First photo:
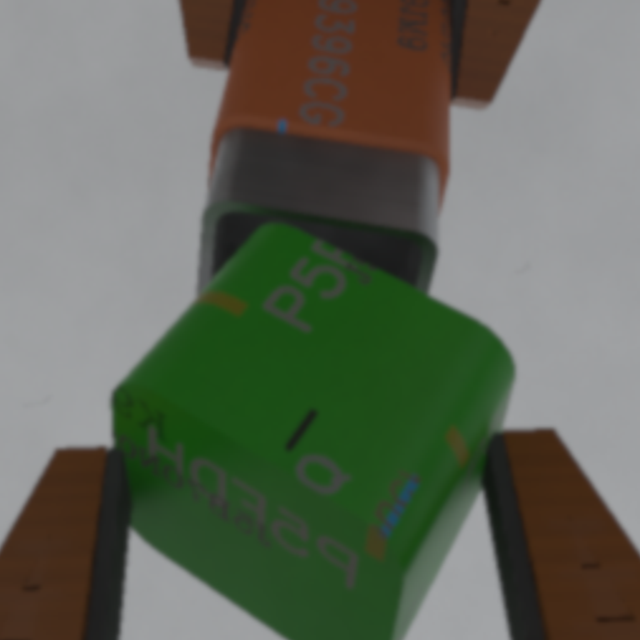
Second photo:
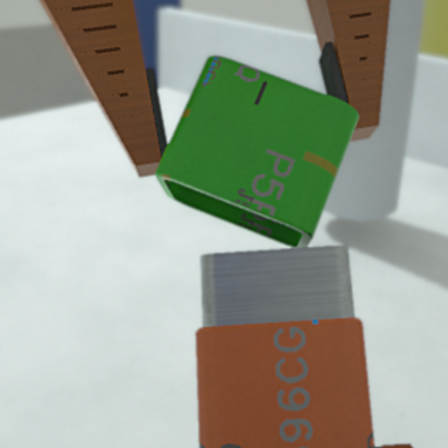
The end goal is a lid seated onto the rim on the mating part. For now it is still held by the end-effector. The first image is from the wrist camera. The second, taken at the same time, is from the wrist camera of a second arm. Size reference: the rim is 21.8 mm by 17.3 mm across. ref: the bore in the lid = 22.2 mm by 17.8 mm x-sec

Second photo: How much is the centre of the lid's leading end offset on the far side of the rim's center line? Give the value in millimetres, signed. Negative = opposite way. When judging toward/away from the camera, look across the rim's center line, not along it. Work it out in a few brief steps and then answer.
The second photo: leading end at (233,215), rim at (274,256)
The first photo: leading end at (371,351), rim at (312,281)
Let g be the gap along the axis, d the offset away from the second photo's camera, and s the offset to the right in the second photo
s ≈ -5.9 mm
In the second photo it looks 6.9 mm out along the axis: 0.99 g - 0.13 d = 6.9
In the first photo it looks 5.2 mm out along the axis: 0.75 g + 0.66 d + 0.01 s = 5.2
Solving: g = 7.0 mm, d = 0.0 mm
Final answer: 0.0

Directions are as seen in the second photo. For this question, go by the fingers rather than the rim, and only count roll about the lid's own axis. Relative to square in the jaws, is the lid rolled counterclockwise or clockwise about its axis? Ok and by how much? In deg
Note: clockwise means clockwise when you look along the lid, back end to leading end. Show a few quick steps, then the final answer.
Across its leading end, its midline runs from (159,186) to (309,245)
Square in the fingers, that would run from (159,184) to (308,246)
So it's rolled about 6° clockwise
Final answer: Clockwise, 6°

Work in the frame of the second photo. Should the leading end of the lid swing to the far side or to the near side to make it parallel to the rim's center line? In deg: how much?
0°

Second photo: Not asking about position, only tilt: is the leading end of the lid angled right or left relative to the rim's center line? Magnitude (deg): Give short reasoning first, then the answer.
Leading end at (233,215)
20 mm back along its center line: (279,104)
If it were straight, that would be at (228,96)
The difference has a component of 51.3 px right
At about 6.06 px/mm, that's 51.3 / 6.06 = 8.5 mm
Its back end leans asin(8.5 / 20) = 25° that way, so its leading end points left
Final answer: Left, 25°

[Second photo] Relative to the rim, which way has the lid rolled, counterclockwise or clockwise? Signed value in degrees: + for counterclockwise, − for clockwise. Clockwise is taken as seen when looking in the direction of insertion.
2
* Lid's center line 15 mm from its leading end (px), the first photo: (281,481)
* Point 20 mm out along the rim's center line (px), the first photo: (286,476)
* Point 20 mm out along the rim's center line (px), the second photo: (266,134)
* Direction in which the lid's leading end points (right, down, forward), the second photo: [-0.37, 0.90, -0.22]
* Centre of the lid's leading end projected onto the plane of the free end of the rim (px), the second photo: (236,259)
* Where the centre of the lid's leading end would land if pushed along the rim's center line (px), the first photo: (375,290)

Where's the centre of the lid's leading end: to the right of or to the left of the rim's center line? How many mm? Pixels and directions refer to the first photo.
Right, 5.9 mm
